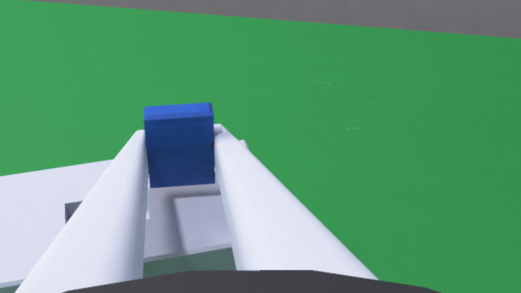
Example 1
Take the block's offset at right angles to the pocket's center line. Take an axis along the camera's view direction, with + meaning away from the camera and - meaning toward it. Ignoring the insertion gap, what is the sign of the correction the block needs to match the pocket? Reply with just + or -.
-
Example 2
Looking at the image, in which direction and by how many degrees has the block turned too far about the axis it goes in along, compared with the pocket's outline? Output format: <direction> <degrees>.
clockwise 7
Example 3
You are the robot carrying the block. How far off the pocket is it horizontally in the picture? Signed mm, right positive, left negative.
+21 mm
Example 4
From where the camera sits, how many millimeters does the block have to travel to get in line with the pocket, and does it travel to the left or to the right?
21 mm, to the left
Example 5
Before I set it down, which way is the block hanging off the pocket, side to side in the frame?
Right
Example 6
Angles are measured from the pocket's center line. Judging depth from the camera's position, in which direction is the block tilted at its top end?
Away from the camera's position
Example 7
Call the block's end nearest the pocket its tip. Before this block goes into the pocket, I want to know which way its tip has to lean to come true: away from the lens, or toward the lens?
Away from the lens
